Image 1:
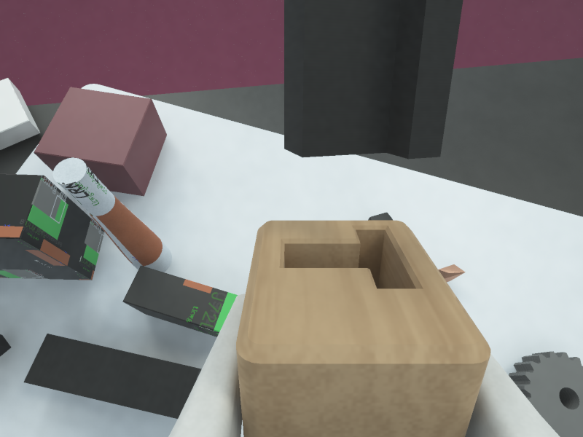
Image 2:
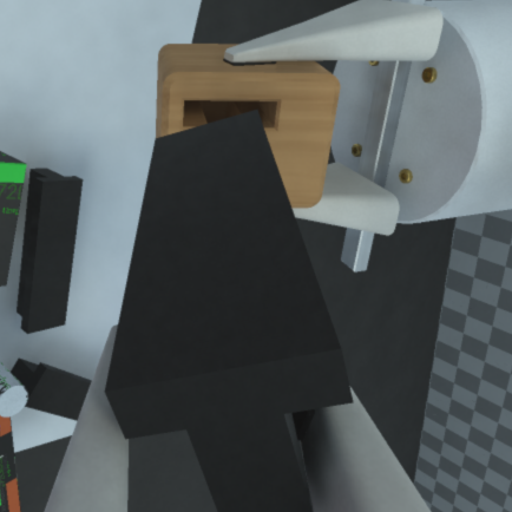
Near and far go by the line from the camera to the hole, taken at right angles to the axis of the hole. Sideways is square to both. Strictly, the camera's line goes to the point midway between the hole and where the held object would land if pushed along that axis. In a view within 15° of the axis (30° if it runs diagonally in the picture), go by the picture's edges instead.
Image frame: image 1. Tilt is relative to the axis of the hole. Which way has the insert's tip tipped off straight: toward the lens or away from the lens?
Toward the lens, by 5°.
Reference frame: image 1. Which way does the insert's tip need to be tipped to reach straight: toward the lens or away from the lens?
Away from the lens, by 5°.
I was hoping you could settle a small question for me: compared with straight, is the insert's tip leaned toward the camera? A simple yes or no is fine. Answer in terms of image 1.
Yes
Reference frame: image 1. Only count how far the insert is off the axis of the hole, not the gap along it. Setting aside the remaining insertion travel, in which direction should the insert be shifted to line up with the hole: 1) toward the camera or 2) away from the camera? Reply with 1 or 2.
1
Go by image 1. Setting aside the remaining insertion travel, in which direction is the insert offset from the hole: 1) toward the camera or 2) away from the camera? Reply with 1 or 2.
2
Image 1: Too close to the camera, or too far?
Too far.
